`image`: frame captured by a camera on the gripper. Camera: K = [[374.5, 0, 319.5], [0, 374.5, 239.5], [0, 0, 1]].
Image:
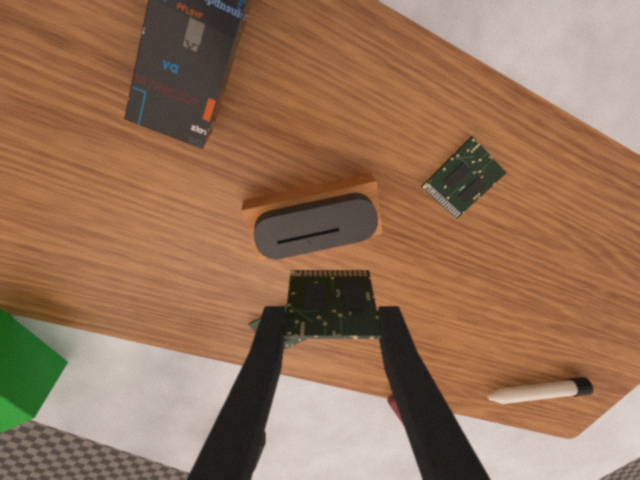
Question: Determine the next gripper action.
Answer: Swing the grasped part's rear end 6.4° to the right, pivoting on its leading end. Roll it 10.3° anticlockwise, as seen from its rear end. Shift the grasped part 6.5 mm to the left and 5.6 mm away from the viewer. Then slide it straight in.
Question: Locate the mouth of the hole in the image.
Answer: [308, 236]
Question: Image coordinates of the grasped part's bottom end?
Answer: [329, 271]
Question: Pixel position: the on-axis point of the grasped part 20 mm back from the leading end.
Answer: [331, 303]
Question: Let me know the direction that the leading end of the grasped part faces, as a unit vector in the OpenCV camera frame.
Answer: [0.00, -0.52, 0.86]
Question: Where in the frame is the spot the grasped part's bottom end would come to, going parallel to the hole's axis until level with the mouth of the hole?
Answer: [318, 224]
